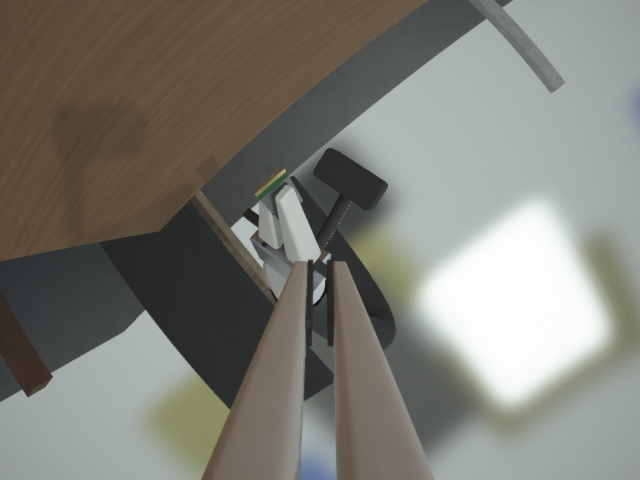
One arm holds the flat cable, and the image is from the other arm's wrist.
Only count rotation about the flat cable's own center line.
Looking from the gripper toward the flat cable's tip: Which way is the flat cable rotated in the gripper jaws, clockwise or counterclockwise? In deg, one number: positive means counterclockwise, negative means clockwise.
13
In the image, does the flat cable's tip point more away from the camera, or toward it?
toward
